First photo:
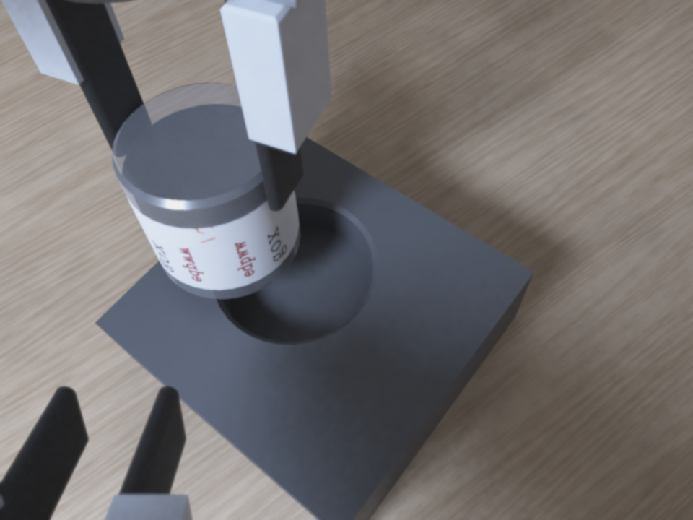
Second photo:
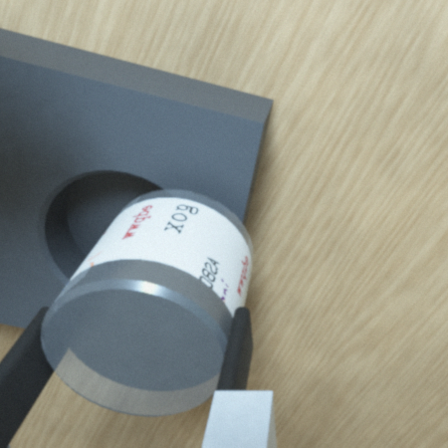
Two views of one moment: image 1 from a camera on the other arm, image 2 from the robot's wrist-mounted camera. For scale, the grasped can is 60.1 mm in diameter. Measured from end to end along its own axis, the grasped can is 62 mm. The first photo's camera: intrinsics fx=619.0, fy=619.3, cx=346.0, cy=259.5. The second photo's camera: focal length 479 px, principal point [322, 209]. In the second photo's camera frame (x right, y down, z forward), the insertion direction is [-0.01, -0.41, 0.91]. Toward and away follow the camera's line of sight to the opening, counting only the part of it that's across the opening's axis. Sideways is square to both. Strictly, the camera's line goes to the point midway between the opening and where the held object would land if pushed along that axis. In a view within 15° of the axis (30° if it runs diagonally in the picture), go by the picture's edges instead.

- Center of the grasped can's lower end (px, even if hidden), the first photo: [230, 240]
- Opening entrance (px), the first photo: [294, 266]
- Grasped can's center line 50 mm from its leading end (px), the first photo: [205, 160]
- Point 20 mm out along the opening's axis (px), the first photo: [287, 242]
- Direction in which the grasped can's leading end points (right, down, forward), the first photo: [0.03, 0.55, 0.83]
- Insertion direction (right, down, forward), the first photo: [0.07, 0.48, 0.87]
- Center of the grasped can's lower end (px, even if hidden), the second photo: [184, 249]
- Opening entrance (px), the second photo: [120, 245]
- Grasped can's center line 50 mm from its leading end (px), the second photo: [147, 332]
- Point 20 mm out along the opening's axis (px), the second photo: [101, 270]
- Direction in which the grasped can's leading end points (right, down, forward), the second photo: [0.00, -0.49, 0.87]
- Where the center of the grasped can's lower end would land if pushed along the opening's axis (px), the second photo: [187, 244]
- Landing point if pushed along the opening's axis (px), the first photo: [233, 245]

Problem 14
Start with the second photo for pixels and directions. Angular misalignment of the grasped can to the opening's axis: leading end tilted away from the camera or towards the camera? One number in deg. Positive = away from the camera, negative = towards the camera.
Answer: -4

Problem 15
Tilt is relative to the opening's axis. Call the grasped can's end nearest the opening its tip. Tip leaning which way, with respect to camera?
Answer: Toward the camera.

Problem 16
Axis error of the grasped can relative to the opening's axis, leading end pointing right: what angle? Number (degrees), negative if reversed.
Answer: -3

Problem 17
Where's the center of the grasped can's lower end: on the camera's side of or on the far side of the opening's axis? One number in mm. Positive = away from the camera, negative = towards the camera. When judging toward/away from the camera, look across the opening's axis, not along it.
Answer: -17.8

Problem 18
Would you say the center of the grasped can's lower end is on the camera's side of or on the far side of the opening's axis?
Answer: Camera's side

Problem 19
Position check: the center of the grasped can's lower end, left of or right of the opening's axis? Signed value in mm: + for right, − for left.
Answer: 23.4

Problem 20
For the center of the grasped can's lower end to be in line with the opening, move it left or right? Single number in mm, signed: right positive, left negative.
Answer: -23.4

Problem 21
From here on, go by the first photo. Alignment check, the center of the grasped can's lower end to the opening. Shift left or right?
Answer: Right

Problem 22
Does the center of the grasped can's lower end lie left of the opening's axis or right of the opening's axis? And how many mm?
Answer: Left, 21.2 mm
